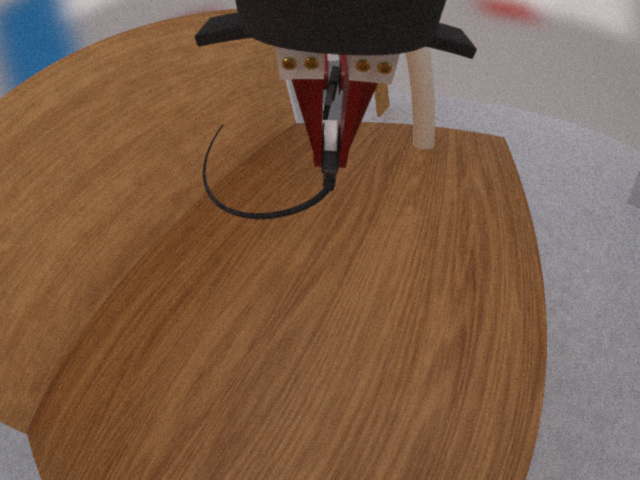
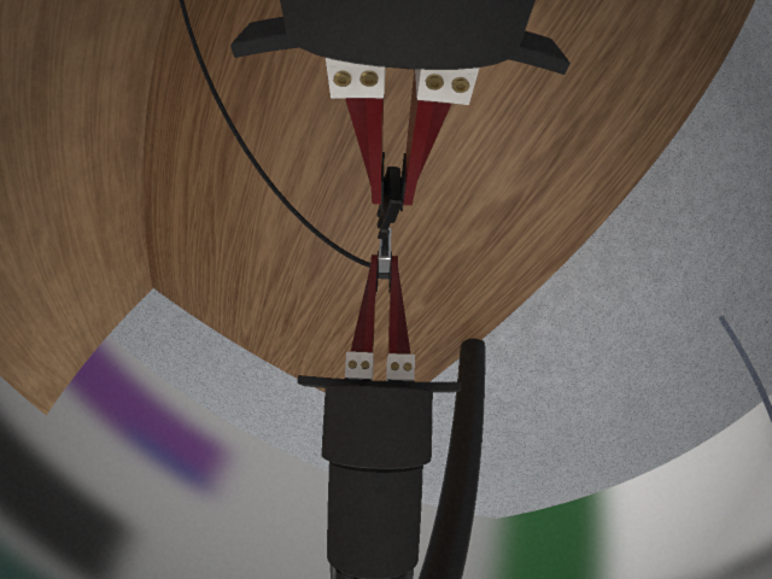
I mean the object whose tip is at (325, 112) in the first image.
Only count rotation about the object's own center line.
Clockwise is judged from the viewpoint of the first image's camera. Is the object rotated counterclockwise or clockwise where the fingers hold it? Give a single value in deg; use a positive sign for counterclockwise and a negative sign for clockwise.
-4
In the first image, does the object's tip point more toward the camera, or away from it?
Toward
